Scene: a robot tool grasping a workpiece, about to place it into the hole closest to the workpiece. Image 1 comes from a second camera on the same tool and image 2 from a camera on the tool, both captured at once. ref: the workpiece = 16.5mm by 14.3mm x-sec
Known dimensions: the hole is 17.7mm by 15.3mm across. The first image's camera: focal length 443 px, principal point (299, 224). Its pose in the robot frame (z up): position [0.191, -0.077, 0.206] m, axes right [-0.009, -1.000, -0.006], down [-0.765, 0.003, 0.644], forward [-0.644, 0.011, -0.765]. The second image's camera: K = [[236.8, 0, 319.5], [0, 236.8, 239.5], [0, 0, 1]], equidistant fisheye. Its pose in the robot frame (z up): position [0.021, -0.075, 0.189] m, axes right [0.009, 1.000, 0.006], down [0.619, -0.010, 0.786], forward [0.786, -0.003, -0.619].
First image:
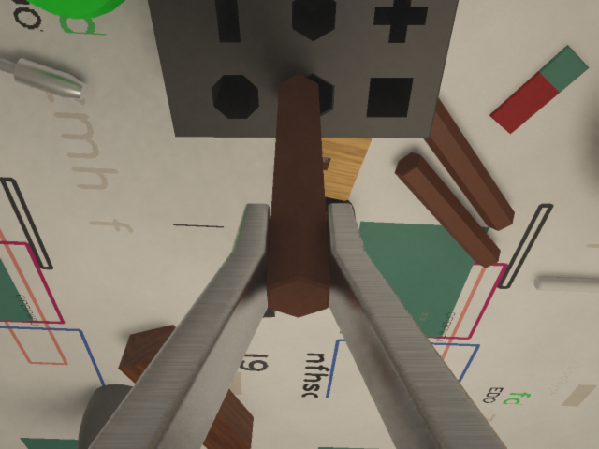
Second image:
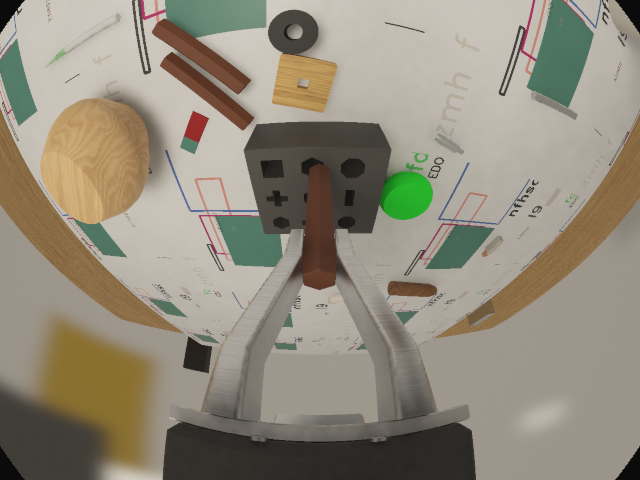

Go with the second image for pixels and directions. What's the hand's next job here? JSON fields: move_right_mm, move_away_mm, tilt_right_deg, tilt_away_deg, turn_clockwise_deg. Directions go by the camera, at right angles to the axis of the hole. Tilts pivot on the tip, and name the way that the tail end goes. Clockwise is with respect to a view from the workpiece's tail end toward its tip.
{"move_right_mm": -5.2, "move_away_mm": -2.6, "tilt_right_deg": 0, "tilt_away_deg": 6, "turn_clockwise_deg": 0}
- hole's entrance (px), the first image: (312, 97)
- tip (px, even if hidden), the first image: (298, 93)
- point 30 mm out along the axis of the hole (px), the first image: (313, 136)
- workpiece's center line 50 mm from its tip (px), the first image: (298, 180)
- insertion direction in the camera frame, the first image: [0.01, -0.64, 0.77]
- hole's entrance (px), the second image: (312, 168)
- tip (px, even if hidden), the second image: (319, 172)
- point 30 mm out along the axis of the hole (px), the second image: (311, 195)
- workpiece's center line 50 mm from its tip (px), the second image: (319, 217)
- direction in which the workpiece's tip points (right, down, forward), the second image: [0.00, -0.72, 0.70]
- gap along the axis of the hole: 2.1 mm
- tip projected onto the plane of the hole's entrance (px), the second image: (319, 171)
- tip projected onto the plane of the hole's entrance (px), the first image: (298, 91)
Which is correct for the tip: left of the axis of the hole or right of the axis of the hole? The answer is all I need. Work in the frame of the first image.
left
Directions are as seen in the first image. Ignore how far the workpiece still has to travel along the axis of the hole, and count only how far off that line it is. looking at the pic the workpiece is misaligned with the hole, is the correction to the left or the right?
to the right
